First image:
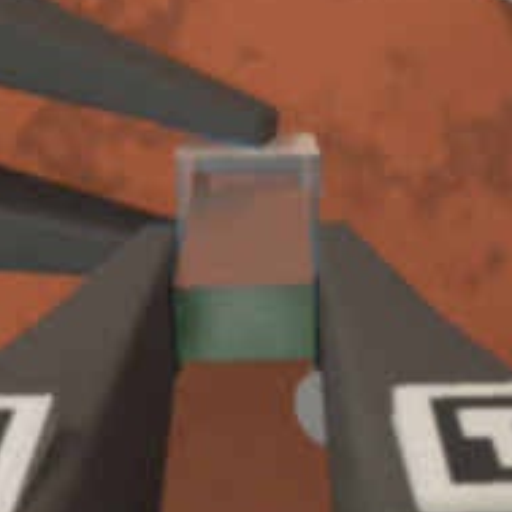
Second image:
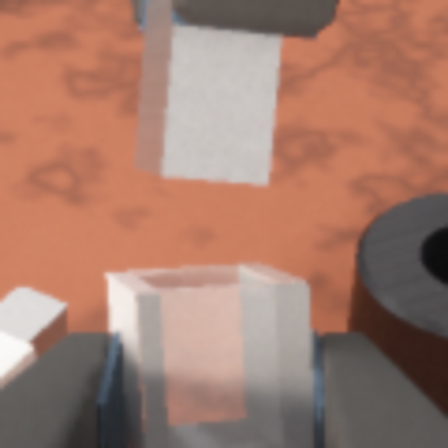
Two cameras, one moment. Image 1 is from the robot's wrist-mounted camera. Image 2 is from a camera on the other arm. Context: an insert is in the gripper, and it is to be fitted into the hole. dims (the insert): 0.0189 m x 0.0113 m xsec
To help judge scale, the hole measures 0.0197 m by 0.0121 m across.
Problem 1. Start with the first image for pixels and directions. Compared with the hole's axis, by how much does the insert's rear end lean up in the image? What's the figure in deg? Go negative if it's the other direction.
-8

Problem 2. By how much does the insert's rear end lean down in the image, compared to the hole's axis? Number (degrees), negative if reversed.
+8

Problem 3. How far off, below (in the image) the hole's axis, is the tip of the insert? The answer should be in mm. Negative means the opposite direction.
+0.3

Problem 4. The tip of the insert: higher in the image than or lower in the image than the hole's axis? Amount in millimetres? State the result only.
0.3 mm lower

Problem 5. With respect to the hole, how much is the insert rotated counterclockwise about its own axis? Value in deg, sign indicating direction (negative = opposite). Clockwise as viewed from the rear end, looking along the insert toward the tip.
+1

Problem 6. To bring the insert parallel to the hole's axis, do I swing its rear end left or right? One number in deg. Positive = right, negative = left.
+1

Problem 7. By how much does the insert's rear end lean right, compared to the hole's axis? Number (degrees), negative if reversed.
-1
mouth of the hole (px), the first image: [248, 205]
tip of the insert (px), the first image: [248, 221]
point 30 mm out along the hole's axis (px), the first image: [250, 248]
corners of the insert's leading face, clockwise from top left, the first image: [191, 191], [304, 188], [305, 250], [194, 253]
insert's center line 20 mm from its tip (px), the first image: [247, 269]
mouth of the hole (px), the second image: [201, 277]
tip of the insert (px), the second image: [198, 176]
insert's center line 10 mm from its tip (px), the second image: [205, 83]
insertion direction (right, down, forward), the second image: [0.05, 0.99, 0.16]
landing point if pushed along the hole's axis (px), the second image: [203, 276]
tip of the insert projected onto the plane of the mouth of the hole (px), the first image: [248, 207]
